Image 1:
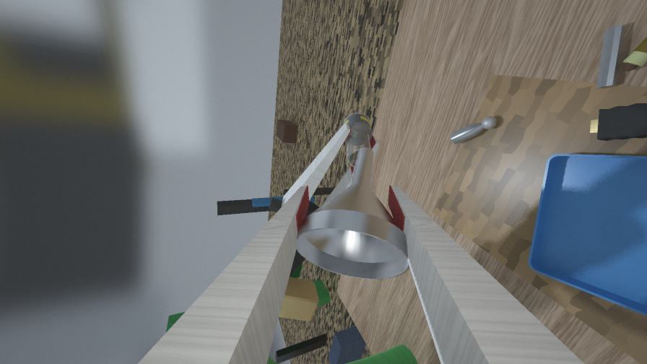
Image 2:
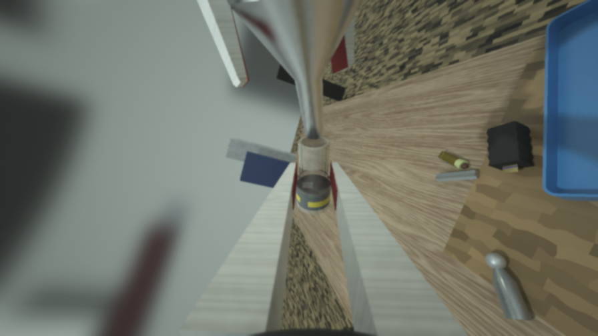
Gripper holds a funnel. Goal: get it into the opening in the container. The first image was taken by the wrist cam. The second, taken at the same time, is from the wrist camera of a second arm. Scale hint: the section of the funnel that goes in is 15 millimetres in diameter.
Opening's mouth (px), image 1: [359, 159]
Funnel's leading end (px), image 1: [365, 153]
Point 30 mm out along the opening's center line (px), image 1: [361, 186]
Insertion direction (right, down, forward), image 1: [0.06, -0.71, 0.70]
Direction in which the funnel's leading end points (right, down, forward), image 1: [0.22, -0.75, 0.62]
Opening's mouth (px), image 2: [314, 141]
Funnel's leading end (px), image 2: [314, 134]
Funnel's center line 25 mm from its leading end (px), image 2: [310, 97]
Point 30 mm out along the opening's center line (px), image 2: [314, 92]
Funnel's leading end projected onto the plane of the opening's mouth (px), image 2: [314, 135]
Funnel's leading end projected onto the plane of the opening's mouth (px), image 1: [365, 152]
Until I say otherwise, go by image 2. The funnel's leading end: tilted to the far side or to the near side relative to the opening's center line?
Far side
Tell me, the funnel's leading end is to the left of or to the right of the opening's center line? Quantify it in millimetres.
0 mm
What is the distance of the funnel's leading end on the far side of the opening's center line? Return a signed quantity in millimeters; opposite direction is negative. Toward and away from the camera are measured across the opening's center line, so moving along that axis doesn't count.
8
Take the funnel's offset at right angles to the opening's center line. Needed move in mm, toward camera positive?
8 mm
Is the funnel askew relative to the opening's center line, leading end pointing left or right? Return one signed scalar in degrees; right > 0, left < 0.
5.9
